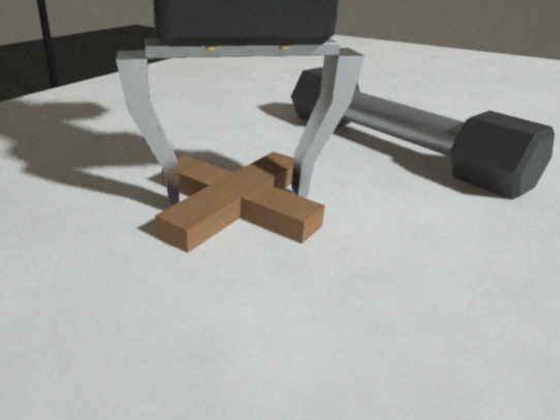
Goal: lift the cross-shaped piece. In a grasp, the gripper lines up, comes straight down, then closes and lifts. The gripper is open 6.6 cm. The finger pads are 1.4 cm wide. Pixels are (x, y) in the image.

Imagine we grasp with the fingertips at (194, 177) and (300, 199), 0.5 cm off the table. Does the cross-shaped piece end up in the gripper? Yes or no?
No
